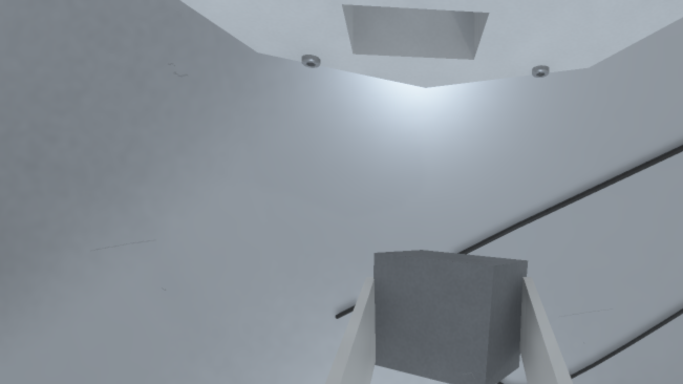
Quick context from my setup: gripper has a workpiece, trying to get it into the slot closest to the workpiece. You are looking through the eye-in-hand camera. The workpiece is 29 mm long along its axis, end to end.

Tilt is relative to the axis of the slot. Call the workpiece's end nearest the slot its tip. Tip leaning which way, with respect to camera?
Toward the camera.

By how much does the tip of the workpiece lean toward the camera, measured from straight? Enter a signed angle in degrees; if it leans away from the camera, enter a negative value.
7°

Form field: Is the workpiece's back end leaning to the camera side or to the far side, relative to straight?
The back end leans 7° to the far side.

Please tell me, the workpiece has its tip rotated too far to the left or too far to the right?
Too far to the right.

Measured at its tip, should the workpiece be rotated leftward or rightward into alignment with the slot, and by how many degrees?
Leftward, 3°

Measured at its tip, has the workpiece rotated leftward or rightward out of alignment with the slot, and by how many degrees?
Rightward, 3°

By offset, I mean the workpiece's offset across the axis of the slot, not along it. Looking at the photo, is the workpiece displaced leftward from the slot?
No

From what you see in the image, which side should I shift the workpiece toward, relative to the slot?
The left
